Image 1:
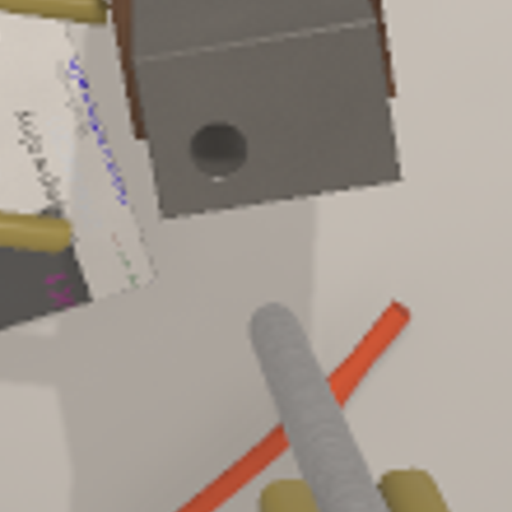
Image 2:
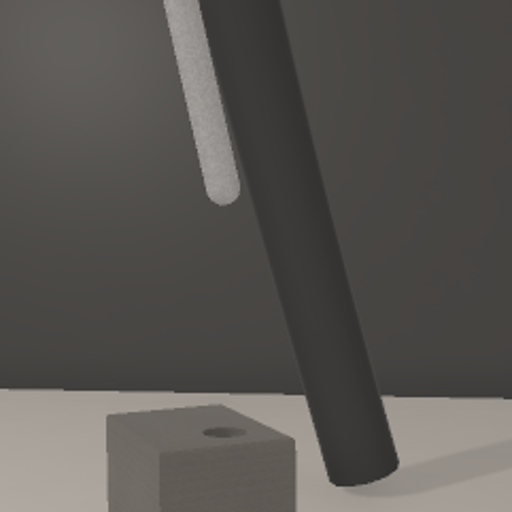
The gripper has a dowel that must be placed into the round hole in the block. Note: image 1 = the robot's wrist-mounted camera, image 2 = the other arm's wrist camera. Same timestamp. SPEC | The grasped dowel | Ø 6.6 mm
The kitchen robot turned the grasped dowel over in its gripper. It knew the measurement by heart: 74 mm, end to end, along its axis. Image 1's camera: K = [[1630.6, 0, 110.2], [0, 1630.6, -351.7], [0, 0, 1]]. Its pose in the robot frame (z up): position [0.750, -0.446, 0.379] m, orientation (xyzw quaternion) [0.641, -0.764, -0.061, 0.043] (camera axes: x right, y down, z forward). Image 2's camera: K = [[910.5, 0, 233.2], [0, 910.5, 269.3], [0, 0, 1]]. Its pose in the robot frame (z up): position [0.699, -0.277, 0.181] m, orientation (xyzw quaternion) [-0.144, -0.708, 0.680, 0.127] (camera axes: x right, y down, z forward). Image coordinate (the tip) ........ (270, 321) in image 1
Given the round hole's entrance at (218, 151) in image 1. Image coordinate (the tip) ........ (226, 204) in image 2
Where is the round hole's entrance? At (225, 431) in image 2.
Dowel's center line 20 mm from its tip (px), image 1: (297, 384)
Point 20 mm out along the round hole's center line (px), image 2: (223, 328)
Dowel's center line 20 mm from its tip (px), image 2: (204, 104)
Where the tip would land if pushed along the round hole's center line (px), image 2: (230, 426)
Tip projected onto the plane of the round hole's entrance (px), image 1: (246, 162)

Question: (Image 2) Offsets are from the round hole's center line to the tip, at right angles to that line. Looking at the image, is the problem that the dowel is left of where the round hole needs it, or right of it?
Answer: It's right of it.

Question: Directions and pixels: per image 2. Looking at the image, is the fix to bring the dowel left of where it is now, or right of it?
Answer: The fix is to bring it left.

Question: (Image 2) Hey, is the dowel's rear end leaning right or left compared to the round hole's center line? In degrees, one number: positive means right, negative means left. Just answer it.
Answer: -12

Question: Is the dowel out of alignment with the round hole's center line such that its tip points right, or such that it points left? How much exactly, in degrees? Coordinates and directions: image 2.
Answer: 12° right

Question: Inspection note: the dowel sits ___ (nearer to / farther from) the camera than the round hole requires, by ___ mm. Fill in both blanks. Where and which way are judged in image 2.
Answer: Farther from, 4.6 mm

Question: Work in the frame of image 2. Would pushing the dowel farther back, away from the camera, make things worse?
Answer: Yes
